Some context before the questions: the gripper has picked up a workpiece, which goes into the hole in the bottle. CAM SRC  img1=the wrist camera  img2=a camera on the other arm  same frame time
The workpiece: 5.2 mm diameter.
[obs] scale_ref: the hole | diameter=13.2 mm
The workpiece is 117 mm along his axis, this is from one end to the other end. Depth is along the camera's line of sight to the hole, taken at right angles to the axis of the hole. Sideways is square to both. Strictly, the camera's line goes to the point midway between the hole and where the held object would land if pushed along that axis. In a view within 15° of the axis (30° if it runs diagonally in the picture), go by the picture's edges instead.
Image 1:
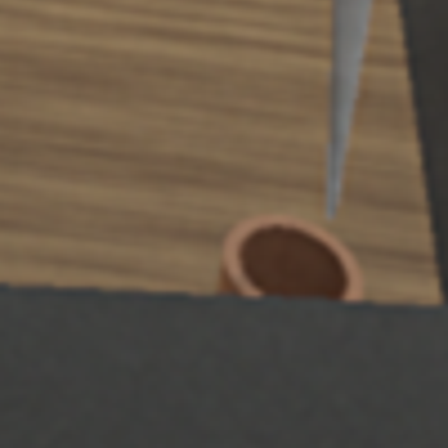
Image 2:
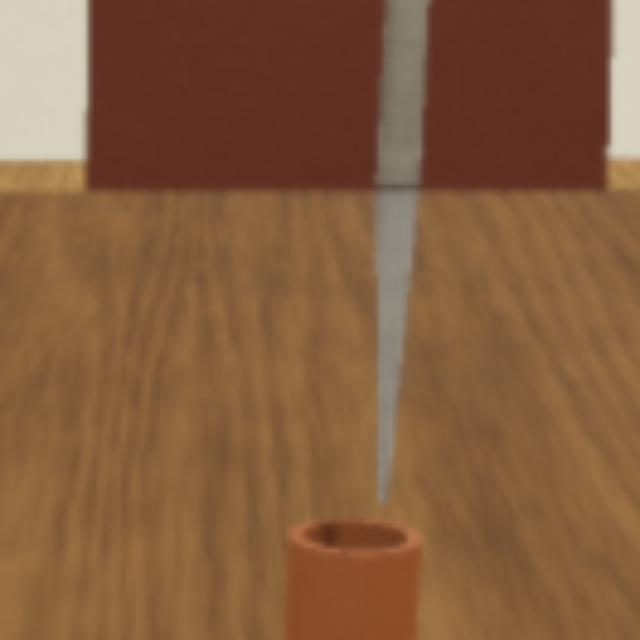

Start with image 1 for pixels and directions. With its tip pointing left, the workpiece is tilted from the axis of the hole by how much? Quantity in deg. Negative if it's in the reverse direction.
-5
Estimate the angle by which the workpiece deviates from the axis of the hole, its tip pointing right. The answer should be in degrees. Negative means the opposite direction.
5
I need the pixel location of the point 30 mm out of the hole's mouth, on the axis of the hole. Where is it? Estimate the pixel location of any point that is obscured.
(337, 51)
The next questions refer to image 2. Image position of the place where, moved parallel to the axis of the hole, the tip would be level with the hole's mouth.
(380, 545)
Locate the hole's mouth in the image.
(355, 535)
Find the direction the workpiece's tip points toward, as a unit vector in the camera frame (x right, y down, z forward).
[-0.04, 1.00, -0.06]
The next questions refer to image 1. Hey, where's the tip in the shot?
(330, 215)
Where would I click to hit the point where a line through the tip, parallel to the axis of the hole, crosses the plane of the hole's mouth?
(322, 252)
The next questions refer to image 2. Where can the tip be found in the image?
(382, 502)
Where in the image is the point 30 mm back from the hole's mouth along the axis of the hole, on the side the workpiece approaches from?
(369, 295)
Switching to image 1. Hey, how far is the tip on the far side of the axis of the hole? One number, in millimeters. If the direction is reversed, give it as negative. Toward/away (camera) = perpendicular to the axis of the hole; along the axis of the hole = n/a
4.0
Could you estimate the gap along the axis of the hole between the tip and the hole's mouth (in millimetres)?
5.4 mm
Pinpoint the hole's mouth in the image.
(293, 266)
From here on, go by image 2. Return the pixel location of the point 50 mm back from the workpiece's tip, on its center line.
(402, 93)
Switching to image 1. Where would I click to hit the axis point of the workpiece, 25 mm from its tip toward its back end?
(348, 36)
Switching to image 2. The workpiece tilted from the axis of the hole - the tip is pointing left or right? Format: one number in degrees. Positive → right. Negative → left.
1
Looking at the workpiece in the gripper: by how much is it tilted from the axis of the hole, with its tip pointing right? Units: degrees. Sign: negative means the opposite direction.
1
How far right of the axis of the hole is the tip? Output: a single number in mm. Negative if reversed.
3.1
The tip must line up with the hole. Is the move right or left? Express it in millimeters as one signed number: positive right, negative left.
-3.1
